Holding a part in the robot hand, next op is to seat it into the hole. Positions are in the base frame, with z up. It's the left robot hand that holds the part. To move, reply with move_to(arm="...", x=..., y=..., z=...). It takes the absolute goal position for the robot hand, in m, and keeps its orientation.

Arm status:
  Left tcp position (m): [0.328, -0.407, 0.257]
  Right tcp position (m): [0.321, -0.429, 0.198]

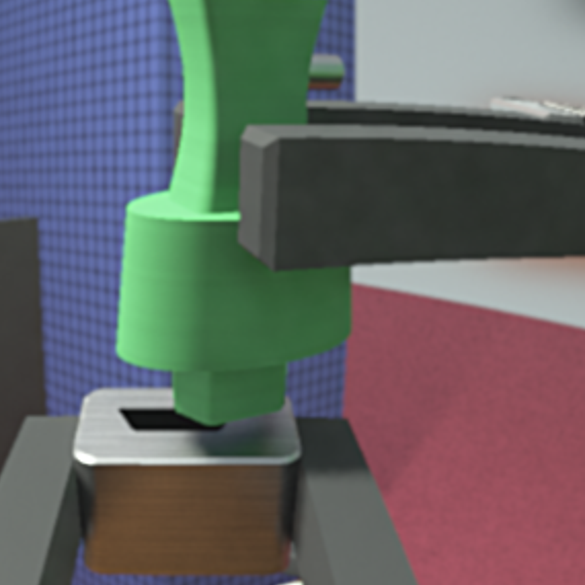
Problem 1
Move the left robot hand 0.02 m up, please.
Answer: move_to(arm="left", x=0.328, y=-0.407, z=0.277)
